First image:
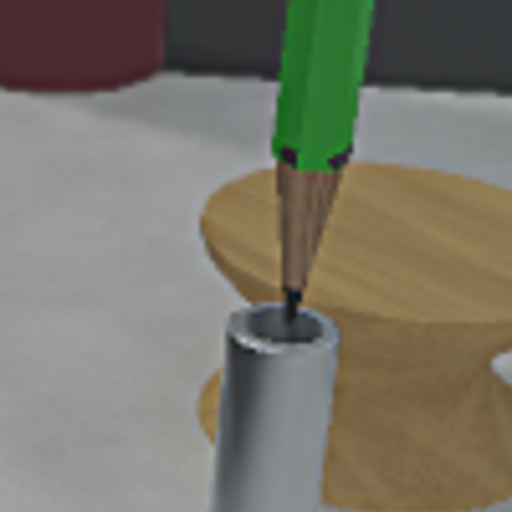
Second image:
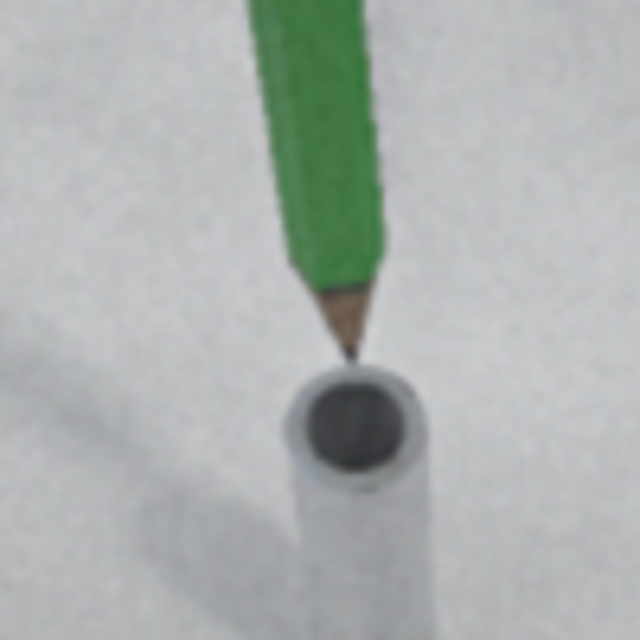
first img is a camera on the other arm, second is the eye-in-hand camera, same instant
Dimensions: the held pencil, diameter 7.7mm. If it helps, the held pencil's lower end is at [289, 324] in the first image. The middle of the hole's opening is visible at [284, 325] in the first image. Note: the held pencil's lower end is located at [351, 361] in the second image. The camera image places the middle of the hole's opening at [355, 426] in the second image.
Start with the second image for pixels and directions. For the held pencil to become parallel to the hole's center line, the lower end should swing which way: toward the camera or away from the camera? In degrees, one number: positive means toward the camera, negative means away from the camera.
0
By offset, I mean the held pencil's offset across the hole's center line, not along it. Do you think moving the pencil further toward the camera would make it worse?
No
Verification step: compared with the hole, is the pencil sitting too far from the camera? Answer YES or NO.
YES
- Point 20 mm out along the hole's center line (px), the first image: [306, 137]
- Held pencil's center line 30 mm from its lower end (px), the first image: [328, 23]
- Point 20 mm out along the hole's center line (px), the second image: [343, 308]
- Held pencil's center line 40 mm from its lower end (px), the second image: [317, 93]
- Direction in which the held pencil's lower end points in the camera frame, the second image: [0.12, 0.58, 0.80]
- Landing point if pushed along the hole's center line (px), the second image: [353, 375]
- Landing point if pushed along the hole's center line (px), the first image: [286, 345]
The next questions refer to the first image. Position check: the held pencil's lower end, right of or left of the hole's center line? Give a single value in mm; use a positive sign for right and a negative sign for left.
0.5
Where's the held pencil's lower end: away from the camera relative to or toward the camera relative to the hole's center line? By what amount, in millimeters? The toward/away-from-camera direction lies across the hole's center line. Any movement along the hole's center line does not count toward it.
Toward, 4.5 mm
